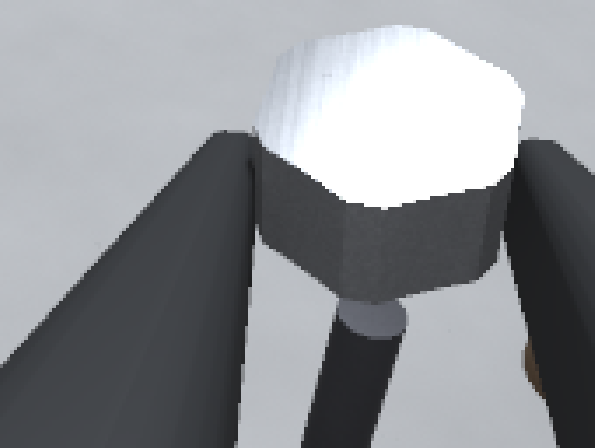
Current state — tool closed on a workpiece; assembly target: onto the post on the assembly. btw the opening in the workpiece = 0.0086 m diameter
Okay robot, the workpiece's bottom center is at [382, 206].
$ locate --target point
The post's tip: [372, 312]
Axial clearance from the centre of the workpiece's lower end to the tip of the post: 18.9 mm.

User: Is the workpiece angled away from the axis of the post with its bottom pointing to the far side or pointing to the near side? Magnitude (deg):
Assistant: far side, 10 deg

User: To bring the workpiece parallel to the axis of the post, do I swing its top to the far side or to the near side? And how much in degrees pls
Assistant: far side, 10 deg

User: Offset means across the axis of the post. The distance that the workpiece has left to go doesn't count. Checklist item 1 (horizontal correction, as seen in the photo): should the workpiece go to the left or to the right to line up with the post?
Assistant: Right

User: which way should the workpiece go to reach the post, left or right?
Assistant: right

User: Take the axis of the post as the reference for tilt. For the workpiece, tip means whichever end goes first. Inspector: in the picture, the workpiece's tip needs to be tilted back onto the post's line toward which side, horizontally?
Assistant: Left

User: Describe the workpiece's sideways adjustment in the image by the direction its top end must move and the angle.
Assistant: Right, 7°

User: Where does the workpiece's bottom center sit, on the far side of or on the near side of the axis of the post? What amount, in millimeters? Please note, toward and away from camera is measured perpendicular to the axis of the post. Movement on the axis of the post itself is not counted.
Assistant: near side, 6 mm

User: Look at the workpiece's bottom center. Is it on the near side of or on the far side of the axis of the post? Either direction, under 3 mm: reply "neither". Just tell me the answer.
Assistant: near side
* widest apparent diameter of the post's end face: 73 px
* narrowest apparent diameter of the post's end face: 48 px
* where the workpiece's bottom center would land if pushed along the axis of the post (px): [346, 339]
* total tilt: 12 deg
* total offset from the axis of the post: 6 mm
